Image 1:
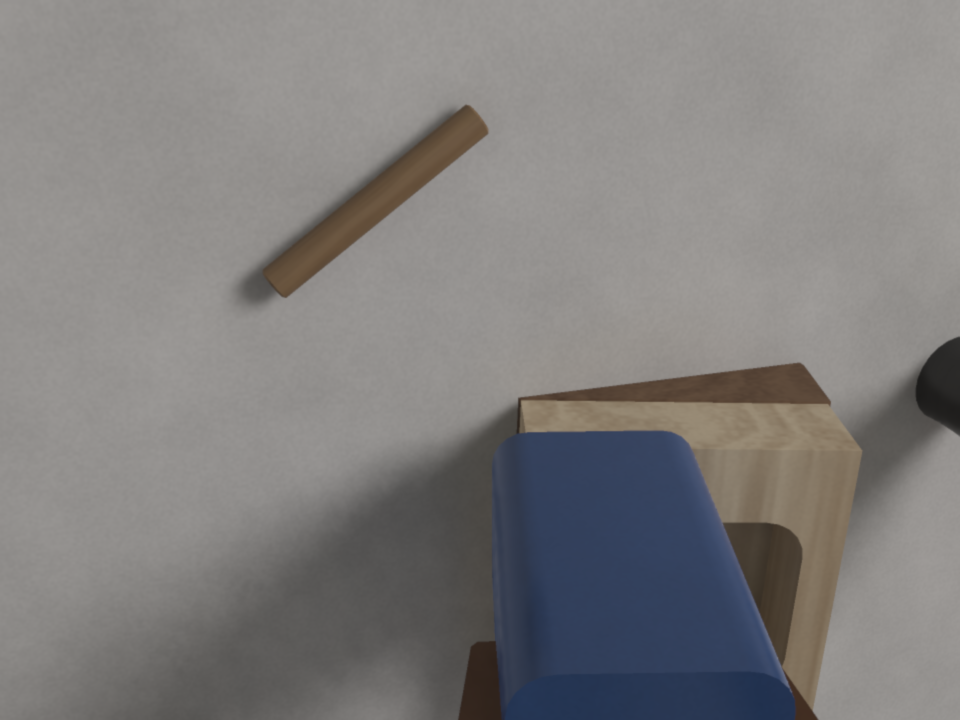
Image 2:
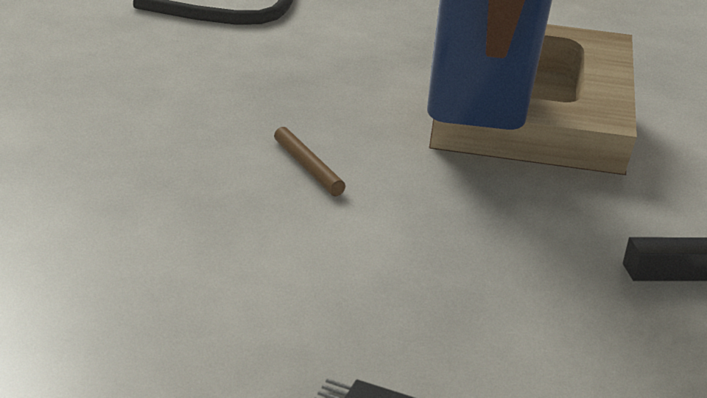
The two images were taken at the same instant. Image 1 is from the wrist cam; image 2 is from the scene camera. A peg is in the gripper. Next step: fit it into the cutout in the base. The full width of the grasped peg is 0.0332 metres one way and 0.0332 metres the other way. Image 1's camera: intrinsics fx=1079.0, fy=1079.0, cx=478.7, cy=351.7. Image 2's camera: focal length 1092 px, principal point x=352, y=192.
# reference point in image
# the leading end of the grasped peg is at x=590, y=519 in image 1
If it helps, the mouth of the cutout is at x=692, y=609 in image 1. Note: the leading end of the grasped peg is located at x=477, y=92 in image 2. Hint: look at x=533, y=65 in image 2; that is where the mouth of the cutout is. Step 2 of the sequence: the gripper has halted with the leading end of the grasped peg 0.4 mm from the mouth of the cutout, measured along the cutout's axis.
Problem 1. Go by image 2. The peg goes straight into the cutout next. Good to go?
No. Shift the peg 17.1 mm right and 20.5 mm to the far side. Then guide it straight in.
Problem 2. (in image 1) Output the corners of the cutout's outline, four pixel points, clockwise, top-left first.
x=598, y=521, x=808, y=523, x=779, y=690, x=584, y=689
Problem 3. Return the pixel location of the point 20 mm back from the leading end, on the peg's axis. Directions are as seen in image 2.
x=485, y=47
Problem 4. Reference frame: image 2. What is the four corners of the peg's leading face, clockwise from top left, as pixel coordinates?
x=432, y=56, x=526, y=66, x=526, y=131, x=425, y=120
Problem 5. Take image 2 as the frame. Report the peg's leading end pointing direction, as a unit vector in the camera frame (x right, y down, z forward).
[-0.04, 0.68, 0.73]
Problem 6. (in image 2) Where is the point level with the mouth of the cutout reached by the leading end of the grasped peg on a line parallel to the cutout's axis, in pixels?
x=477, y=93
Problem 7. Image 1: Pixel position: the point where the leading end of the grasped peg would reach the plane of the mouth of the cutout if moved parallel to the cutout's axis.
x=590, y=518
